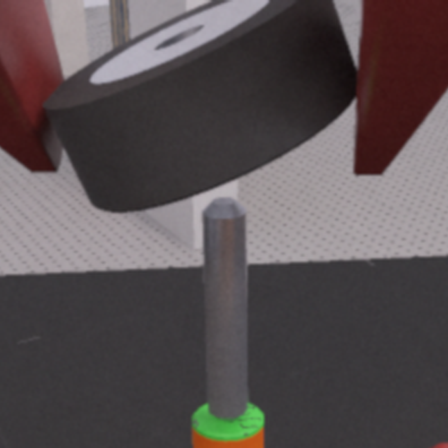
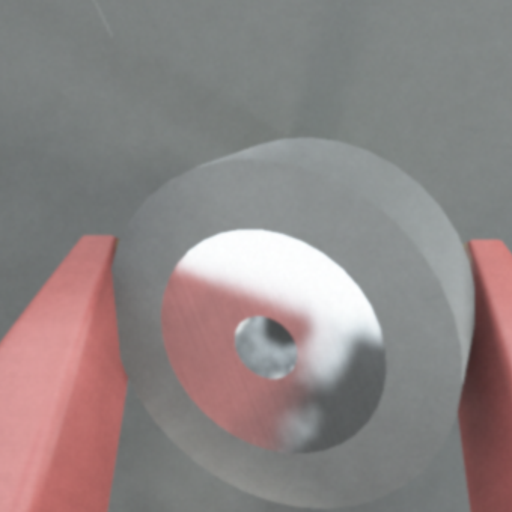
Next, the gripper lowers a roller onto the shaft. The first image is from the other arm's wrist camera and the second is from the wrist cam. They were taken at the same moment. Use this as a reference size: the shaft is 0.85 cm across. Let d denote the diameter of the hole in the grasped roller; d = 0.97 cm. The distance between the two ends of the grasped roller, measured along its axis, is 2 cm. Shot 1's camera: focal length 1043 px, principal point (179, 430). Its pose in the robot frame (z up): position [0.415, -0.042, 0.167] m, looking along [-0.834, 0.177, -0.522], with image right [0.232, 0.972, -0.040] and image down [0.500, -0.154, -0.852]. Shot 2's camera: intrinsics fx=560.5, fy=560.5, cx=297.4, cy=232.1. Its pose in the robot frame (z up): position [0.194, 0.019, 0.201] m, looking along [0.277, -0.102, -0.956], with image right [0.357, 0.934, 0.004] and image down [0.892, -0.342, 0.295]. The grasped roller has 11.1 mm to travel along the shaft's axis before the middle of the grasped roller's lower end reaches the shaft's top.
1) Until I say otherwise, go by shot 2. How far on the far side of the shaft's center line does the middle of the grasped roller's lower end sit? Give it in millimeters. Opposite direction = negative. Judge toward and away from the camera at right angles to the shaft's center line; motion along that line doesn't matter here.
0.0
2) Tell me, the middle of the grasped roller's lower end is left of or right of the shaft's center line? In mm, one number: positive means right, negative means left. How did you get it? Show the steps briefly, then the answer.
Leading end at (313, 293), shaft at (311, 269)
Gap along the axis ≈ 11.1 mm
Pushed straight on, it lands at (311, 269)
Its miss has a component of 0.0 px left
Scale that way ≈ 5.25 px/mm
Offset = 0.0 / 5.25 = 0.0 mm
Answer: 0.0
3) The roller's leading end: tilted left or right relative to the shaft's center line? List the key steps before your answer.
Leading end at (313, 293)
10 mm back along its center line: (291, 317)
If it were straight, that would be at (315, 318)
The difference has a component of 23.6 px left
At about 6.44 px/mm, that's 23.6 / 6.44 = 3.7 mm
Its tail end leans asin(3.7 / 10) = 22° that way, so its leading end points right
Answer: right
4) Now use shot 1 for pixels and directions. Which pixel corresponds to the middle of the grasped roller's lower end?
(222, 142)
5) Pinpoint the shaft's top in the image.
(223, 201)
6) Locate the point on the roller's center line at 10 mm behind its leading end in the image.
(201, 91)
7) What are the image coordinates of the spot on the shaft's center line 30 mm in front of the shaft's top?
(220, 34)
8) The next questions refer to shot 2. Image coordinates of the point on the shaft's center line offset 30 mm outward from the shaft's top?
(317, 346)
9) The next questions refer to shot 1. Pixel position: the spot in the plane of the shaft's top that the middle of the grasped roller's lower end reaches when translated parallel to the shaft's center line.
(223, 201)
